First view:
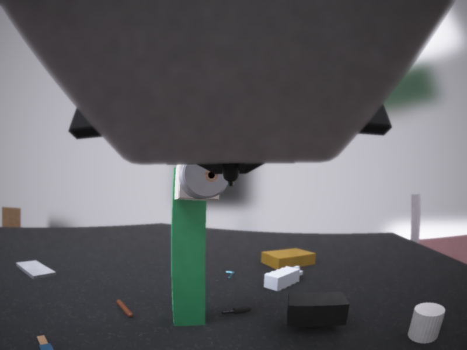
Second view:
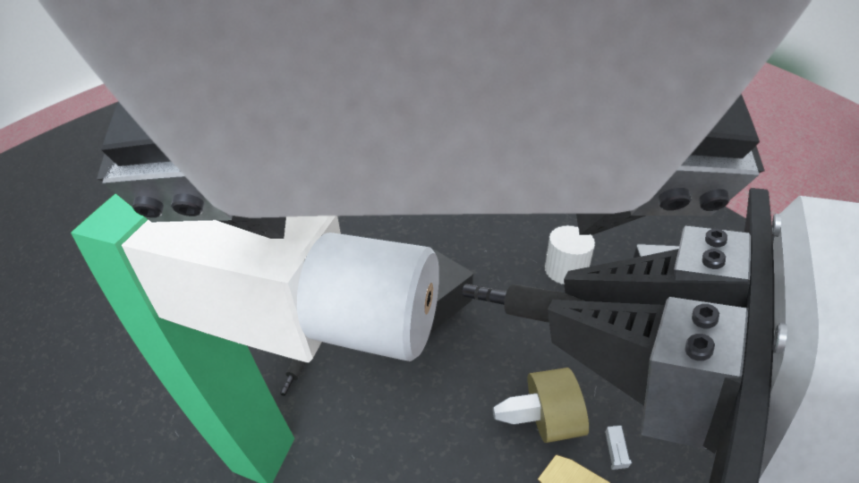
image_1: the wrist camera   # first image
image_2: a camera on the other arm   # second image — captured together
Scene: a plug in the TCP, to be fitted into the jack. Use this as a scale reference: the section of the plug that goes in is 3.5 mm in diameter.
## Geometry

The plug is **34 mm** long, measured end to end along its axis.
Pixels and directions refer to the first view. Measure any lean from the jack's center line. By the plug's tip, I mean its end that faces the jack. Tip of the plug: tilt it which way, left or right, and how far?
16° to the left

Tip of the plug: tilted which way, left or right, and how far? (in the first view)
16° to the right

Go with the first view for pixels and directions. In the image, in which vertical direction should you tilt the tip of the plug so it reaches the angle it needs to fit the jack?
Up

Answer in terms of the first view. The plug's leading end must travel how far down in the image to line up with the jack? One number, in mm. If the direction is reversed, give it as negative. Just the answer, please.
-5.3

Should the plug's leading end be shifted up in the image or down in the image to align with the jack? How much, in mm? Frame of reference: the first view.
Up, 5.3 mm

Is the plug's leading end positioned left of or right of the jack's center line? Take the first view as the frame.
Right

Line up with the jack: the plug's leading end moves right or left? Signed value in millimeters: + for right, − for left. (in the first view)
-9.9
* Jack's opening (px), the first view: (211, 175)
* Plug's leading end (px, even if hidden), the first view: (230, 183)
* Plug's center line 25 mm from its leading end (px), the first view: (230, 166)
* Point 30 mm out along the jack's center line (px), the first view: (224, 167)
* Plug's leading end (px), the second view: (463, 290)
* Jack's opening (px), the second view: (428, 298)
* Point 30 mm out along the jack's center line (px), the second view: (550, 318)
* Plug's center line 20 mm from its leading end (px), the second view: (532, 303)
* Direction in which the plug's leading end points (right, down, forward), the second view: [-0.81, -0.11, 0.57]
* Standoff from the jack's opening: 6.7 mm
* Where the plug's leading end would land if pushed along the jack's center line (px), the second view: (439, 286)
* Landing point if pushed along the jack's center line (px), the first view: (227, 184)
